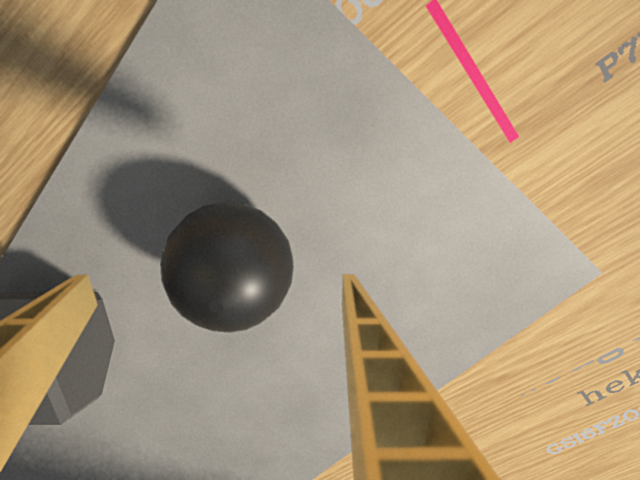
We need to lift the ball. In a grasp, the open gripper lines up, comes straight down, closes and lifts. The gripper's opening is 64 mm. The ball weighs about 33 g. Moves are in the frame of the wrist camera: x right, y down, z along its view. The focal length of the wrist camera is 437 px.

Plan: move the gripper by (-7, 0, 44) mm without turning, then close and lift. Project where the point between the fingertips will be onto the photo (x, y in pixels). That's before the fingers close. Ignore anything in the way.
(227, 276)

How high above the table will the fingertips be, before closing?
29 mm

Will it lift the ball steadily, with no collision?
Yes.
